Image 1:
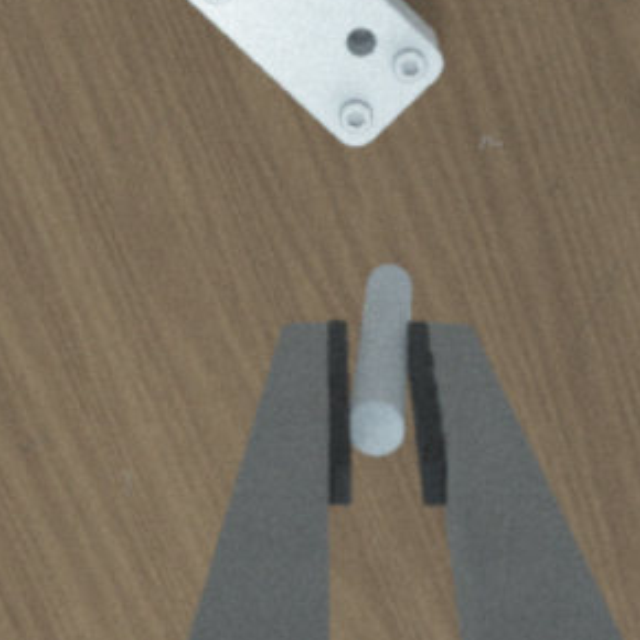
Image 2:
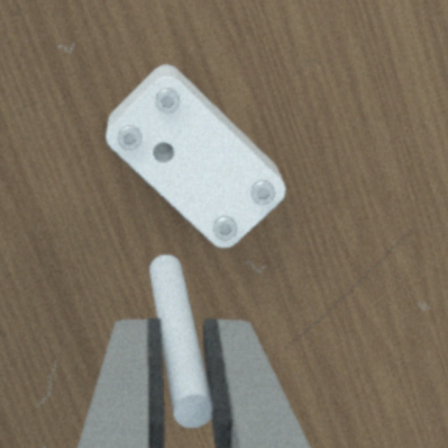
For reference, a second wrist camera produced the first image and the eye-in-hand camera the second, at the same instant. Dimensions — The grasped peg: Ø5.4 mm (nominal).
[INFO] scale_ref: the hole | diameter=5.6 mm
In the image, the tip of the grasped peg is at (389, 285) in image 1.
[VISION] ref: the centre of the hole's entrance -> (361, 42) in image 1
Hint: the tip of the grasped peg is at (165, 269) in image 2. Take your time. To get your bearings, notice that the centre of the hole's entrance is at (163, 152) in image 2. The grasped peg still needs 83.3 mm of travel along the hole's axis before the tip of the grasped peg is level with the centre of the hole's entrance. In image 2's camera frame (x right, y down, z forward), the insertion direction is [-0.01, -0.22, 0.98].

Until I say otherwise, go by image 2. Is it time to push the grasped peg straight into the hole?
No. Swing the grasped peg's rear end 4 deg left and 6 deg to the near side, pivoting on its tip. Shift the grasped peg 1 mm right and 6 mm to the far side. Then slide it straight in.

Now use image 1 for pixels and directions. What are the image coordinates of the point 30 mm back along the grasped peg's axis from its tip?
(379, 395)

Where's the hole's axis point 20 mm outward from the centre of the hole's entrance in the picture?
(364, 77)

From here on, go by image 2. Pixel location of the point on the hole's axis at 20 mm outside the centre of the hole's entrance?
(165, 178)

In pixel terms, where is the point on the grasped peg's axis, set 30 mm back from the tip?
(187, 378)

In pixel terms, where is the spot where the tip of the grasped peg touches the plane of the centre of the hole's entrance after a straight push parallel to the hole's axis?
(158, 131)

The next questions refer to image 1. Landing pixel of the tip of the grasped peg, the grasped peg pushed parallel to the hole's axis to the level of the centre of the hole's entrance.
(368, 71)
